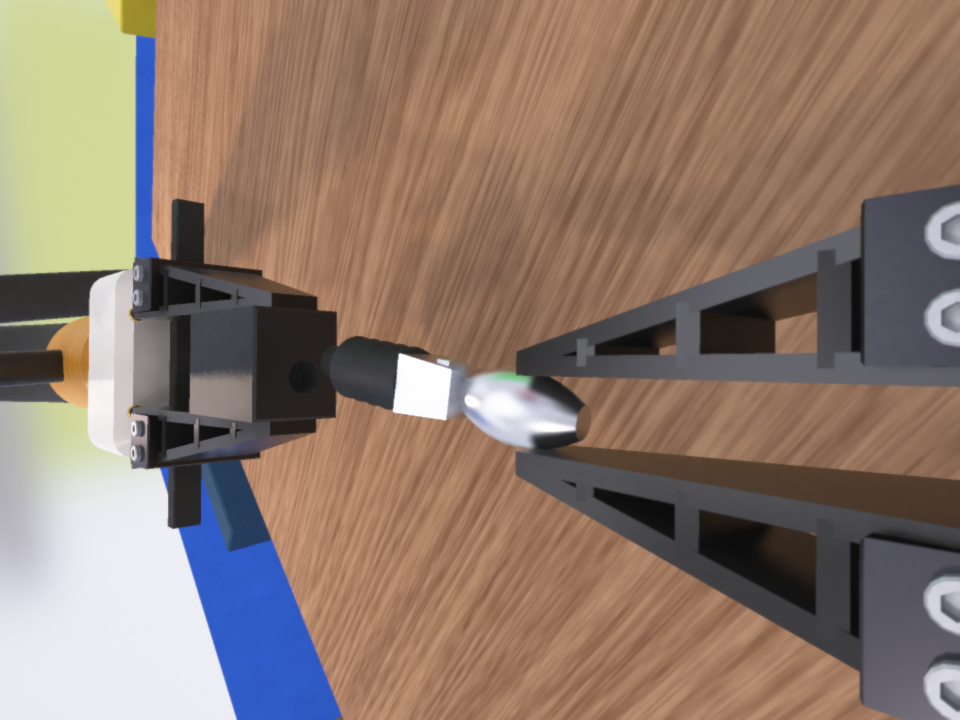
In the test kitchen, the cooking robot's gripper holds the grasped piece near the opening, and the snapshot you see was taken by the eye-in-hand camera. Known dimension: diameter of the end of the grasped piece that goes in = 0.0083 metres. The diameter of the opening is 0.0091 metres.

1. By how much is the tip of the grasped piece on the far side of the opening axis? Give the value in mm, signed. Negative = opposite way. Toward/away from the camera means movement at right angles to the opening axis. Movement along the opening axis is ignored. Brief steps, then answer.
Tip at [333, 361], opening at [304, 376]
Gap along the axis ≈ 16.3 mm
Pushed straight in, it lands at [300, 361]
Its miss has a component of 3.7 px towards the camera
Scale that way ≈ 3.35 px/mm
Offset = 3.7 / 3.35 = 1.1 mm
=> -1.1
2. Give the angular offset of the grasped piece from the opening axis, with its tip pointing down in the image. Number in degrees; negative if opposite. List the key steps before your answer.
Tip at [333, 361]
50 mm back along its center line: [480, 397]
If it were straight, that would be at [471, 362]
The difference has a component of 35.9 px down in the image
At about 5.04 px/mm, that's 35.9 / 5.04 = 7.1 mm
Its back end leans asin(7.1 / 50) = 8° that way, so its tip points up in the image
=> -8
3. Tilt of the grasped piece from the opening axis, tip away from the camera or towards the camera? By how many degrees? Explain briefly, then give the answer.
If it were straight, the grasped piece would be seen about 32° from end-on
It's seen about 36° from end-on
Its back end leans 36 - 32 = 4° away from the camera, so its tip points towards the camera
=> 4 degrees towards
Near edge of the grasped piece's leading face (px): [320, 361]
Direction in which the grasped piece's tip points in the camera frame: [-0.74, -0.14, 0.66]
